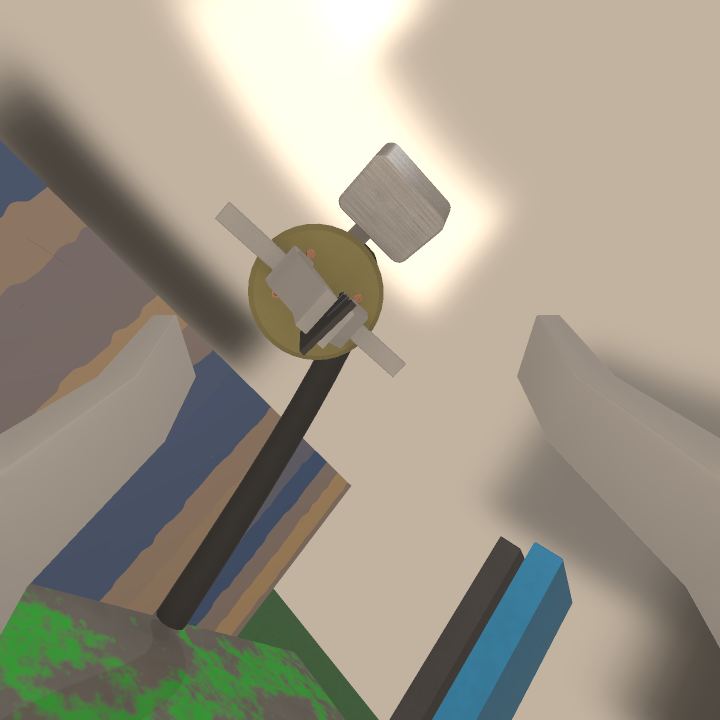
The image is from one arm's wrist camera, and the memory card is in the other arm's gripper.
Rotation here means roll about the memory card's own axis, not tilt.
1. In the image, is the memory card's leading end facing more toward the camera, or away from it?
toward

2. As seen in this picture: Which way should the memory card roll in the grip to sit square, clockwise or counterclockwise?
counterclockwise

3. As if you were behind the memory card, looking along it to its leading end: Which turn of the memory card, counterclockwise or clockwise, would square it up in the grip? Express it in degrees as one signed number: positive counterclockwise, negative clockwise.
-4
